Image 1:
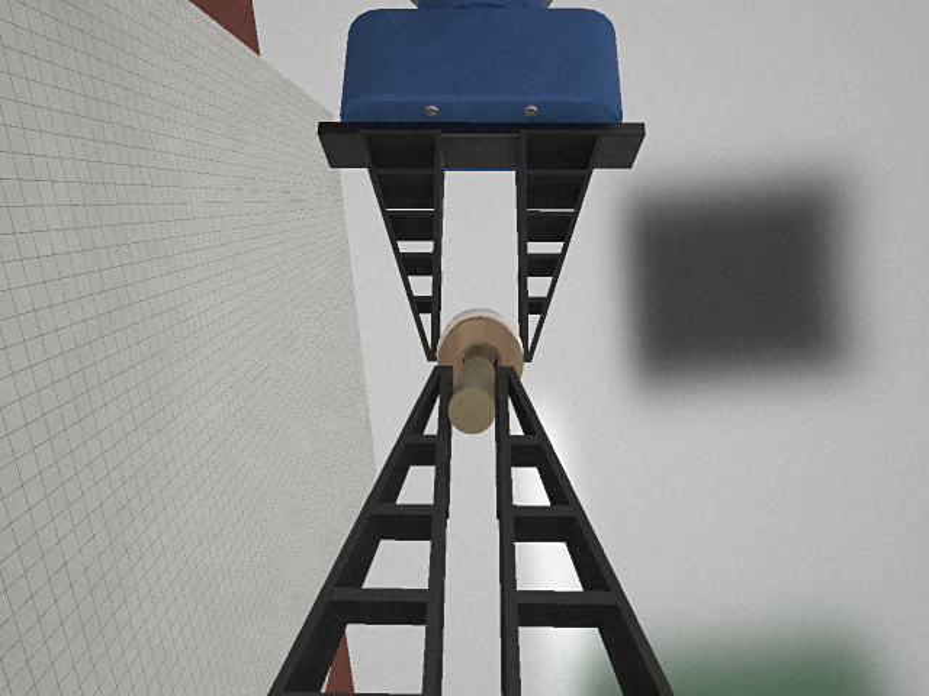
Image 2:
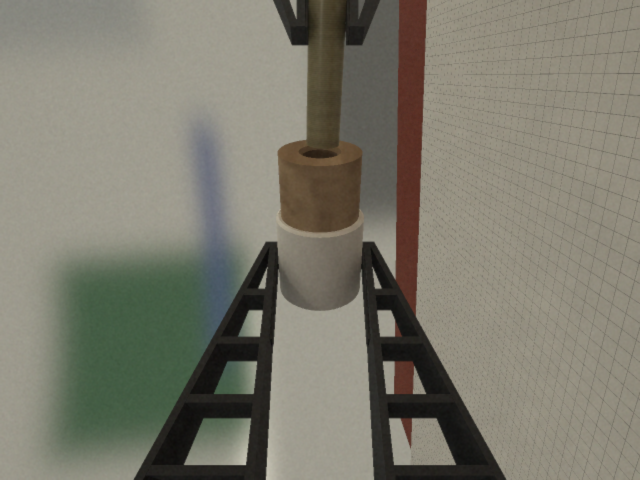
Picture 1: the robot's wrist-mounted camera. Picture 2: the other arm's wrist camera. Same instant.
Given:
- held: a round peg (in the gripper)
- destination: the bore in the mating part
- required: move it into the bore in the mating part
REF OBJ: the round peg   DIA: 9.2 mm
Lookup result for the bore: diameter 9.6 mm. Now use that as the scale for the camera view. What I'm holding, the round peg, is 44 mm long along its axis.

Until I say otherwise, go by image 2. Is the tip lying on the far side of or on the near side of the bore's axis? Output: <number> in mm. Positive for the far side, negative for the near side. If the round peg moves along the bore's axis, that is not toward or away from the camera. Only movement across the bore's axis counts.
2.5
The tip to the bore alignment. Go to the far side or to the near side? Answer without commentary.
near side
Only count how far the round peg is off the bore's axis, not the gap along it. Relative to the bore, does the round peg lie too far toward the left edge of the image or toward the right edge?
It lies too far toward the right edge.
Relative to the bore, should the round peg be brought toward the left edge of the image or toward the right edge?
It should be brought toward the left edge.
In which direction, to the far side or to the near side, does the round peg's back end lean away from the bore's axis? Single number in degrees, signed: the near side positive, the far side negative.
-1
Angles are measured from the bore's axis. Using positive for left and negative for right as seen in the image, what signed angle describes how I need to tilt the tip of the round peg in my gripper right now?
-2°
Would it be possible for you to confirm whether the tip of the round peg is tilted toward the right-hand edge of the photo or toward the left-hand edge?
It is tilted toward the left-hand edge.
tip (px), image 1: (477, 373)
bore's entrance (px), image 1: (480, 363)
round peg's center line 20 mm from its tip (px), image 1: (475, 387)
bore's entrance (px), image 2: (319, 151)
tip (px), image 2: (322, 144)
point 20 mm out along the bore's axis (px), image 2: (319, 73)
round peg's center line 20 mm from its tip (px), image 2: (325, 66)
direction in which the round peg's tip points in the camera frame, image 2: [-0.03, 0.87, 0.49]
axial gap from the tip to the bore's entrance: 1.3 mm
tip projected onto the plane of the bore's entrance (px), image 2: (322, 148)
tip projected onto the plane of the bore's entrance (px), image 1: (477, 372)
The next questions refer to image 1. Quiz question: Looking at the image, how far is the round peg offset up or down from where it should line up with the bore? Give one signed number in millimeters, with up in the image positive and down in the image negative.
-2.5 mm
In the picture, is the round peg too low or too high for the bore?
It's too low in the picture.
